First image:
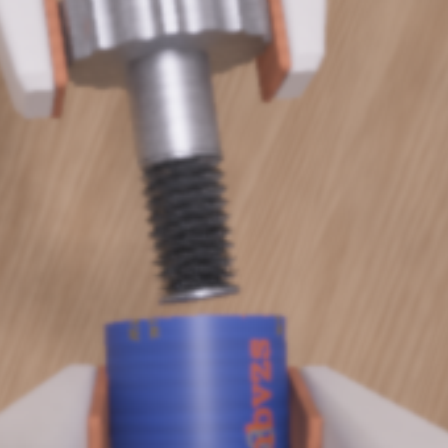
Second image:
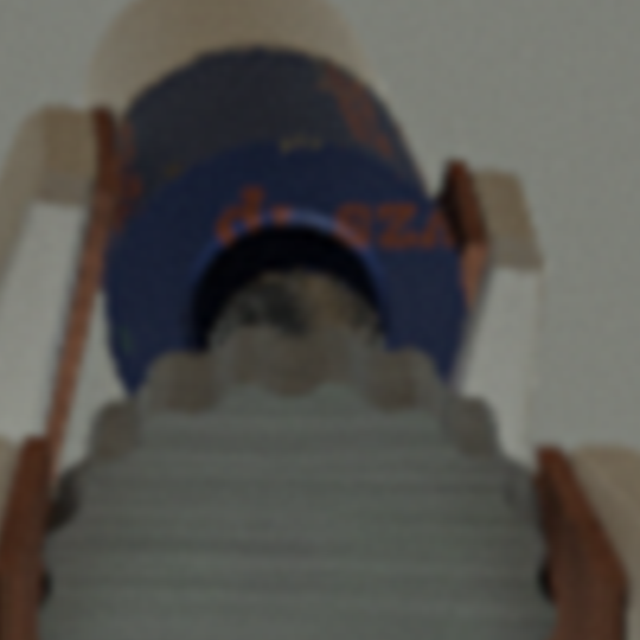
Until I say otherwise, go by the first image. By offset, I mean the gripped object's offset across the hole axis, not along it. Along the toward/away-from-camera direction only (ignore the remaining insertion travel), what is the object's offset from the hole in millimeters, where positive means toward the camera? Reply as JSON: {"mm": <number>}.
{"mm": 1.4}

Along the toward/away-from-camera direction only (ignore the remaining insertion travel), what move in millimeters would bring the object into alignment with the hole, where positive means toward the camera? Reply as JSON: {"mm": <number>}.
{"mm": -1.4}

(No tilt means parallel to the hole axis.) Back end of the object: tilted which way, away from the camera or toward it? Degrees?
Toward the camera, 1.9°

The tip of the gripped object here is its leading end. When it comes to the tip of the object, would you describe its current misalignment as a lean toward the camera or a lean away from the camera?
Away

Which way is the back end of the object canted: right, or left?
It's canted left.

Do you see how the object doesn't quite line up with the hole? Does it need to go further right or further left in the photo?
It needs to go further left.

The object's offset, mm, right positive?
0.8 mm

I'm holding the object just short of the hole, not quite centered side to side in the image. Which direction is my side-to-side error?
Rightward.
